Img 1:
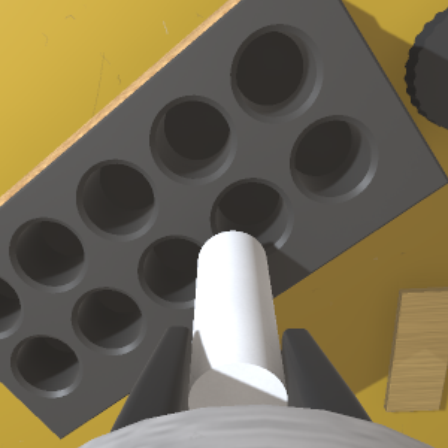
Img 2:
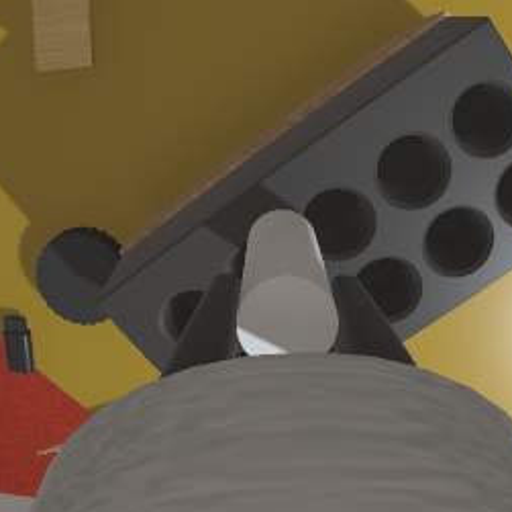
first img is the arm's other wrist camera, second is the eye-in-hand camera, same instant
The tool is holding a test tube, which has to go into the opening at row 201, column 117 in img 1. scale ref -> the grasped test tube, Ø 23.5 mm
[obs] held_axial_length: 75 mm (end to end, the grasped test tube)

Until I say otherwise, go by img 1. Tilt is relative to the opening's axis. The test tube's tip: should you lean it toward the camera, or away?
away
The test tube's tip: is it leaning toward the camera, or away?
toward
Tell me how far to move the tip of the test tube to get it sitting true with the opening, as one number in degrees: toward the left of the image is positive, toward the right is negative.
-1.5°
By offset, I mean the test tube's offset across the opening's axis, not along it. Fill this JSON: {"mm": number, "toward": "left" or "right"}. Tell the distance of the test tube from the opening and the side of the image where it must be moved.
{"mm": 42.4, "toward": "left"}
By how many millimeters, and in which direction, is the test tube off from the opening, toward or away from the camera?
10.3 mm away from the camera
